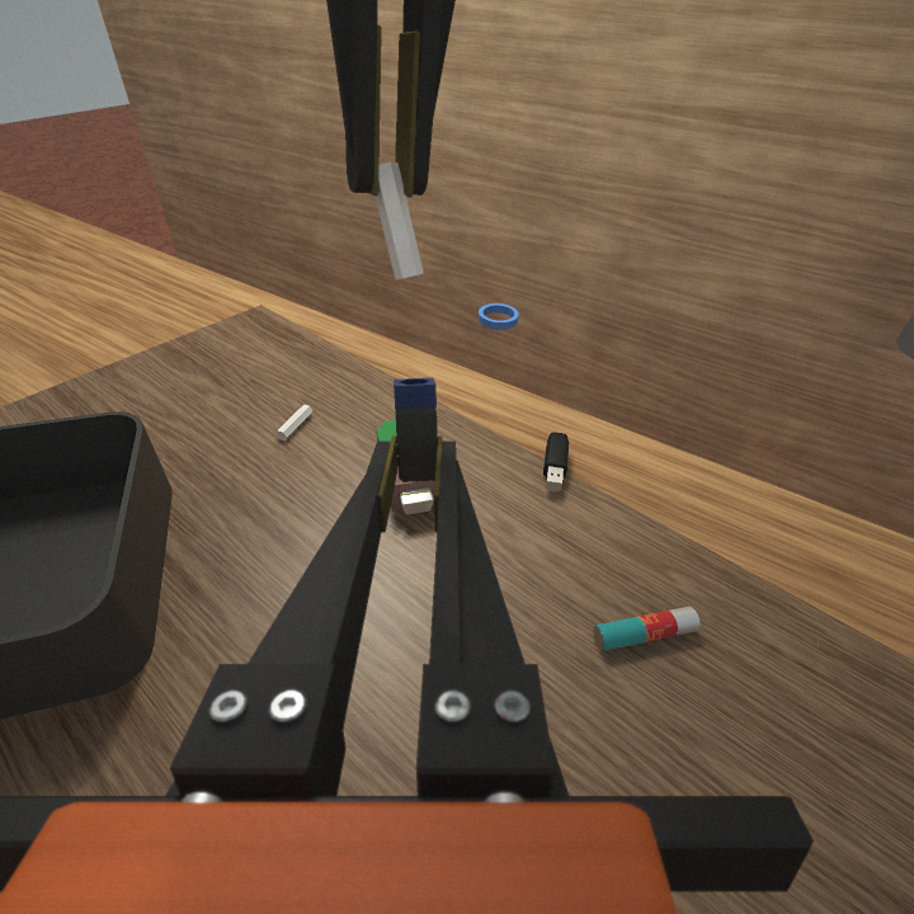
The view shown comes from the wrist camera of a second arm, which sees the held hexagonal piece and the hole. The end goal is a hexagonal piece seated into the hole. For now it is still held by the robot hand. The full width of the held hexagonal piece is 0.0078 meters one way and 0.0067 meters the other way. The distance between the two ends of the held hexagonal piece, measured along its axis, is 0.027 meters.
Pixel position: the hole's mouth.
(414, 381)
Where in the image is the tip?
(409, 276)
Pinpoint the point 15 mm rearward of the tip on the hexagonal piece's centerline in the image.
(395, 218)
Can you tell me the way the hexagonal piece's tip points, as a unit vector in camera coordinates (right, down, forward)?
[0.22, 0.92, 0.32]
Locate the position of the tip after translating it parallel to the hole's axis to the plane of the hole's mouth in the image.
(414, 382)
